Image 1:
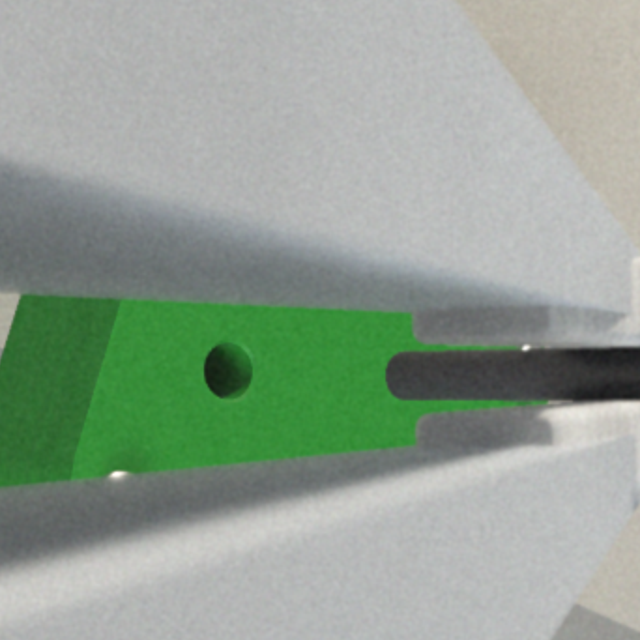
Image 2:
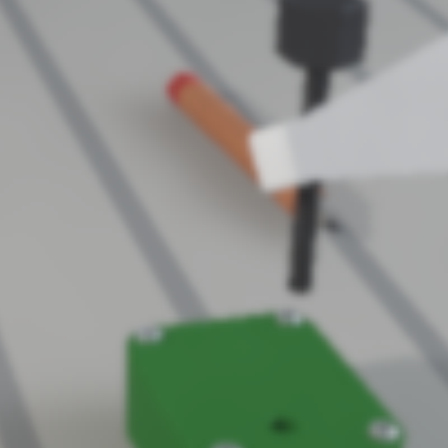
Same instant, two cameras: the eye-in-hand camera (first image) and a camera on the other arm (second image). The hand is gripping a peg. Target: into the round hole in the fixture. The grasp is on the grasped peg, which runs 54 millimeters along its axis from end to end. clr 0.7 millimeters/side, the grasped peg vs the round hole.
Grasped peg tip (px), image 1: [404, 375]
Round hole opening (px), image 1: [230, 371]
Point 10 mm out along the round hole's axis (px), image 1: [286, 369]
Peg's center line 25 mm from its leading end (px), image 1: [590, 374]
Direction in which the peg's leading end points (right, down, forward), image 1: [-0.76, -0.01, 0.65]
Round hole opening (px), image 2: [285, 424]
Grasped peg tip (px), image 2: [299, 289]
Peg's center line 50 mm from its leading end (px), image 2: [322, 21]
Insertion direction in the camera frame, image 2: [-0.04, 0.84, 0.54]
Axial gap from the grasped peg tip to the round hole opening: 2.89 cm
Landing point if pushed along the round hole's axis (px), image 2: [289, 422]
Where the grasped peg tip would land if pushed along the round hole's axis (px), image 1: [230, 380]
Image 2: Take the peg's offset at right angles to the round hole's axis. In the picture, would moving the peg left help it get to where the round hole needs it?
Yes
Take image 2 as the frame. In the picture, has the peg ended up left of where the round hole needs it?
No
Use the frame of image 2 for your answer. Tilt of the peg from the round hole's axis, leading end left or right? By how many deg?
0 degrees
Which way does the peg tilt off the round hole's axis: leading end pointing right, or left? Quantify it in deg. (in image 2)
0 degrees
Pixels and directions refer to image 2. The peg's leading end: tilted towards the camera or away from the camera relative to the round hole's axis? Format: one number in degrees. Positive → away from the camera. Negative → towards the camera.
-1
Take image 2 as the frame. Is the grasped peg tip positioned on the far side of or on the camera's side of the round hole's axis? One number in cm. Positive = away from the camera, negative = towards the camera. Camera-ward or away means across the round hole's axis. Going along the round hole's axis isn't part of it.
0.07
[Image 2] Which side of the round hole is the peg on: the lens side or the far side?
the far side
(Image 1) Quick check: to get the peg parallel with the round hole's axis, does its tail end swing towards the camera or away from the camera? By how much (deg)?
0 degrees
